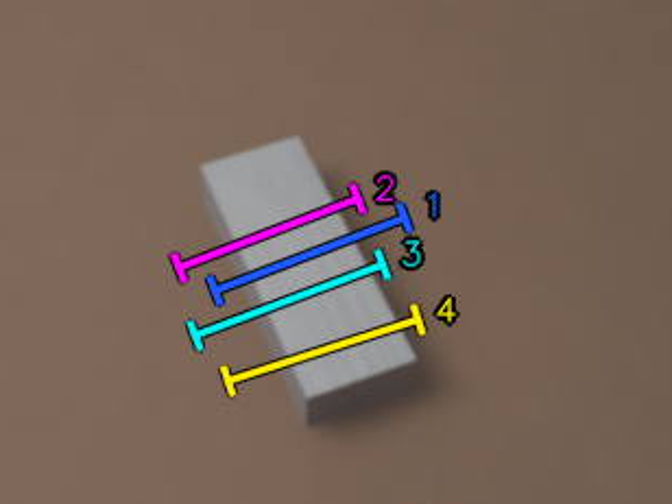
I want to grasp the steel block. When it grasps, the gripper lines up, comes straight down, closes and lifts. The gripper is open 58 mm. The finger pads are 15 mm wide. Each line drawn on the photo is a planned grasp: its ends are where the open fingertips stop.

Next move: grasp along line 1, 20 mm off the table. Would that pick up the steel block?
No.
